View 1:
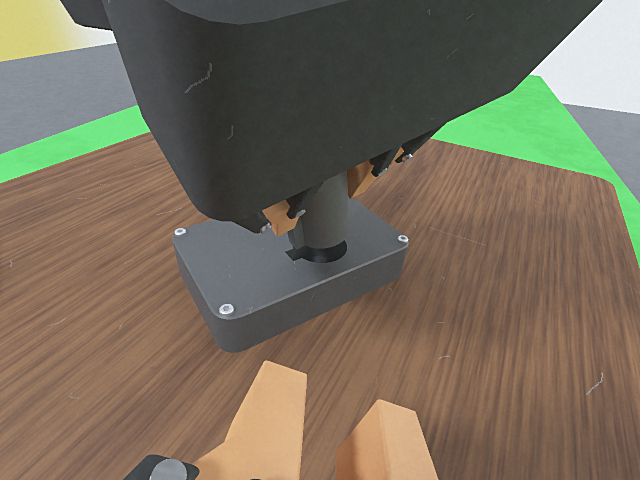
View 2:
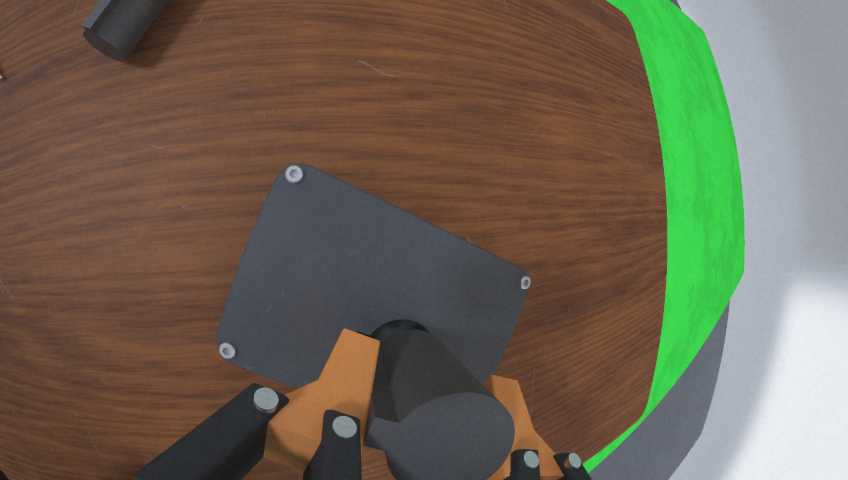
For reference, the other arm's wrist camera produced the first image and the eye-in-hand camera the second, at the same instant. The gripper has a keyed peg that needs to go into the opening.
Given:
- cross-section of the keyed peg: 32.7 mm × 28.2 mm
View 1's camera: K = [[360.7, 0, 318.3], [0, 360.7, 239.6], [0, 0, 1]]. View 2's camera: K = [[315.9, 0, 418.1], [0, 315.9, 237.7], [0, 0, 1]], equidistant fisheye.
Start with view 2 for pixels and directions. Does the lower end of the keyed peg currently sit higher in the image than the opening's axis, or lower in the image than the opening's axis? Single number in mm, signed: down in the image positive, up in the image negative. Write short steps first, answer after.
Tip at (411, 366), opening at (399, 356)
Gap along the axis ≈ 10.0 mm
Pushed straight in, it lands at (402, 356)
Its miss has a component of 1.0 px down in the image
Scale that way ≈ 2.35 px/mm
Offset = 1.0 / 2.35 = 0.4 mm
Final answer: 0.4
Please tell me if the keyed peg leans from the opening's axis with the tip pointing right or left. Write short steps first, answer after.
Tip at (411, 366)
50 mm back along its center line: (452, 446)
If it were straight, that would be at (488, 448)
The difference has a component of 37.3 px left
At about 4.16 px/mm, that's 37.3 / 4.16 = 9.0 mm
Its back end leans asin(9.0 / 50) = 10° that way, so its tip points right
Final answer: Right
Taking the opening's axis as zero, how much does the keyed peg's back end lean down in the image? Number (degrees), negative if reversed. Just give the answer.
-4
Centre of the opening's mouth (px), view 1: (319, 245)
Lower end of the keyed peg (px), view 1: (322, 229)
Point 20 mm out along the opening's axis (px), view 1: (322, 214)
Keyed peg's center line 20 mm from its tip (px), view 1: (319, 199)
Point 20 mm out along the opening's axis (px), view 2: (419, 378)
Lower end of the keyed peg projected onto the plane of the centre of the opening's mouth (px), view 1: (321, 244)
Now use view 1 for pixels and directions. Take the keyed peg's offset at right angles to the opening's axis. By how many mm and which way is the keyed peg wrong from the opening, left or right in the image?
0.9 mm right
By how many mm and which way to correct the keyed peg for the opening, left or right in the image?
0.9 mm left
